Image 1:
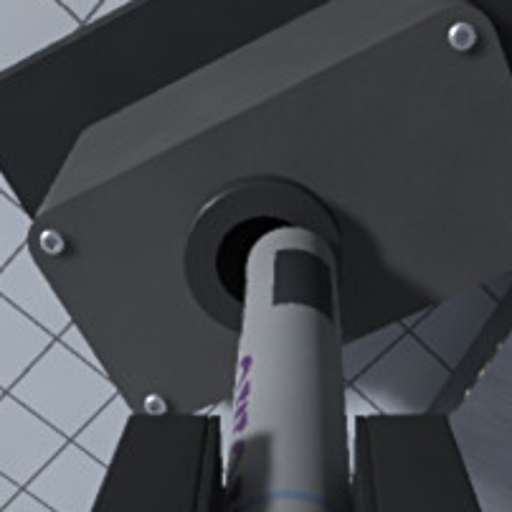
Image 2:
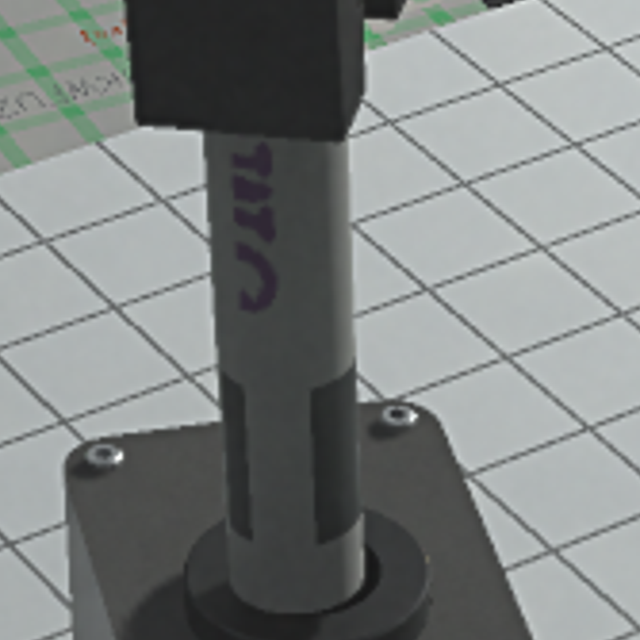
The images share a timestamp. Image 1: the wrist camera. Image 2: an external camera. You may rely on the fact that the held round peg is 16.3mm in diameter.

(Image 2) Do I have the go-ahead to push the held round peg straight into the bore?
No. Swing the held round peg's rear end 3° nearer to the camera, pivoting on its tip. Move the held round peg 1 mm to the right and 5 mm further from the camera. Then slide it straight in.
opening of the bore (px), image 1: (264, 263)
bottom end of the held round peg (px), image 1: (291, 269)
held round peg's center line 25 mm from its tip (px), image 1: (290, 332)
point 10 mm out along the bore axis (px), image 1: (264, 283)
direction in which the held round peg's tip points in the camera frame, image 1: [0.00, -0.54, 0.84]
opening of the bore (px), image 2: (307, 570)
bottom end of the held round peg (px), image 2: (296, 575)
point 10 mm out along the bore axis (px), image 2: (306, 504)
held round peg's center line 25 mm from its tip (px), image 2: (288, 398)
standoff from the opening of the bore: 3 mm
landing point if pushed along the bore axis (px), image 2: (297, 594)
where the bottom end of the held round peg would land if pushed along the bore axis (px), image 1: (291, 263)
